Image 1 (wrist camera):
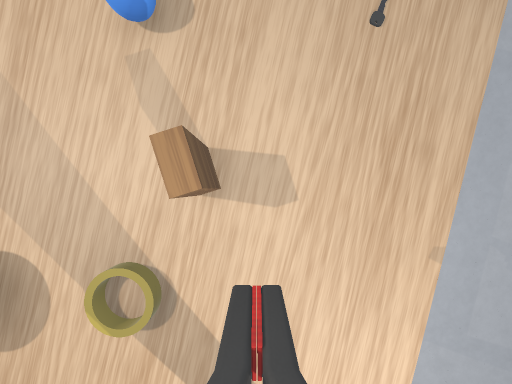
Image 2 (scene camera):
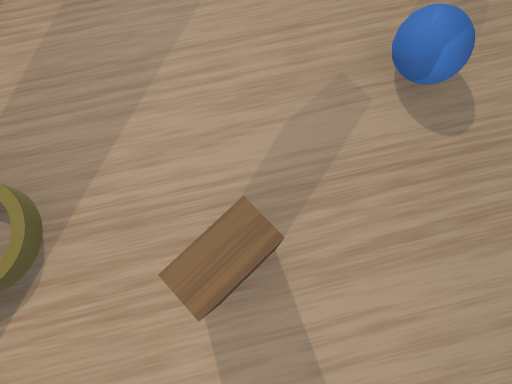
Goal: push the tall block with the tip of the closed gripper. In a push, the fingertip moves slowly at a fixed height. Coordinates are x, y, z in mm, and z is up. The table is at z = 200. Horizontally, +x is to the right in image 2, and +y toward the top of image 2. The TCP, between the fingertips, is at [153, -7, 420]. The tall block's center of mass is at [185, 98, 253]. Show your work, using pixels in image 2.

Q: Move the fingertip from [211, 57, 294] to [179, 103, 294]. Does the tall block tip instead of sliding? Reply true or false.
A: Center of mass: [229, 259]
Path: [268, 329] to [214, 247]
The push is 94 mm up, and the edge of the base is 20 mm past the center of mass.
Tipping takes table friction over about 0.2, and most tables have more.
Answer: true
